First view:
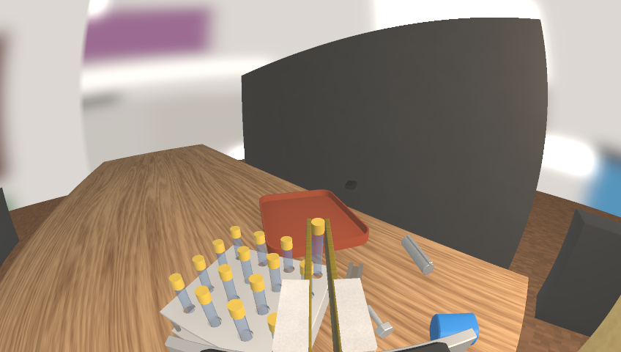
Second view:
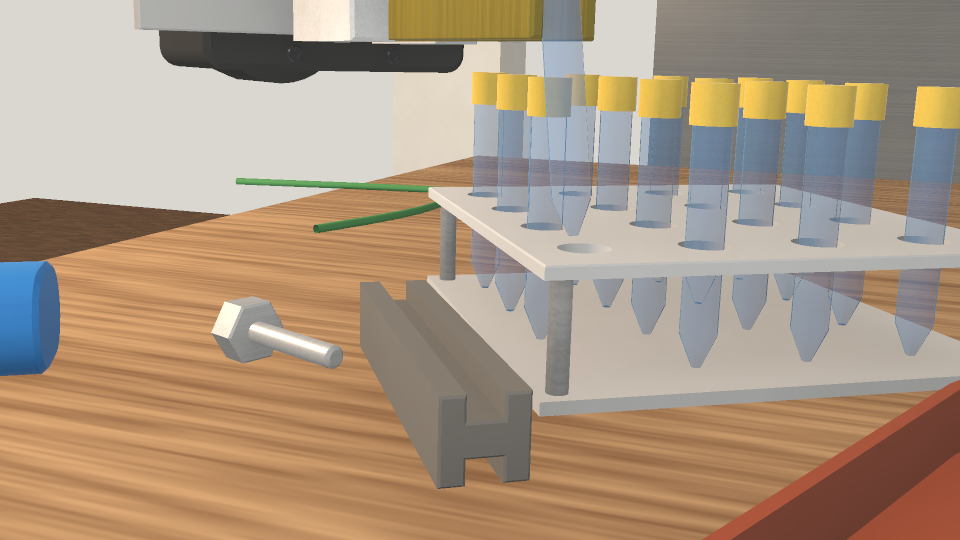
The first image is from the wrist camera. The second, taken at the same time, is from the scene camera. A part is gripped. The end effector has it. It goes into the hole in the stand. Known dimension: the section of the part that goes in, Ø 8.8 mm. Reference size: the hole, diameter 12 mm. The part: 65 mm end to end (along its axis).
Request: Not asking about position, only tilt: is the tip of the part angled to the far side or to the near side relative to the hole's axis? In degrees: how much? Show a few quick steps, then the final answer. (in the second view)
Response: If it were straight, the part would be seen about 80° from end-on
It's seen about 87° from end-on
Its top leans 87 - 80 = 7° to the far side, so its tip points to the near side
Answer: 7° to the near side
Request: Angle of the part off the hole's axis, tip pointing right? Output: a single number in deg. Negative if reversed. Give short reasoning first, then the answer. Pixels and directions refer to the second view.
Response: Tip at (573, 235)
50 mm back along its center line: (560, 7)
If it were straight, that would be at (583, 3)
The difference has a component of 23.3 px left
At about 4.65 px/mm, that's 23.3 / 4.65 = 5.0 mm
Its top leans asin(5.0 / 50) = 6° that way, so its tip points right
Answer: 6
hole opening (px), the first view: (316, 274)
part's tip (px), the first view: (316, 276)
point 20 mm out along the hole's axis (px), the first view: (316, 258)
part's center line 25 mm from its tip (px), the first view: (317, 258)
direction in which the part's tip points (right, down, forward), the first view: [0.00, 0.91, 0.42]
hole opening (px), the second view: (584, 248)
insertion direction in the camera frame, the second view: [-0.02, 0.98, 0.21]
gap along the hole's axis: 2.2 mm
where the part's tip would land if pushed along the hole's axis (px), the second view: (572, 244)
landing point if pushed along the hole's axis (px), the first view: (316, 277)
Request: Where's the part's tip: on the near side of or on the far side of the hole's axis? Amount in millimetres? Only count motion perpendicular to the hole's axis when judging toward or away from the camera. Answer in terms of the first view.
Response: 4.4 mm to the near side
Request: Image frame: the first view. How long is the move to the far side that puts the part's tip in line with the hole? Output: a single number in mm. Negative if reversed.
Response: 4.4
